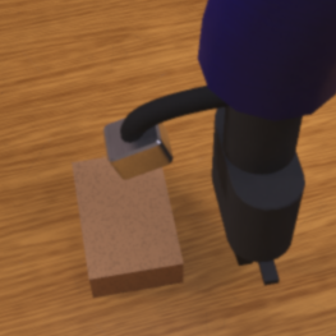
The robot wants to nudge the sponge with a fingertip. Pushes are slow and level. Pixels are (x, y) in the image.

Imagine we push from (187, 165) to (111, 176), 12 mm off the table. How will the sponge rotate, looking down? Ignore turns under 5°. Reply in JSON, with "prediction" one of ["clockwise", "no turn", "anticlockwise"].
{"prediction": "anticlockwise"}
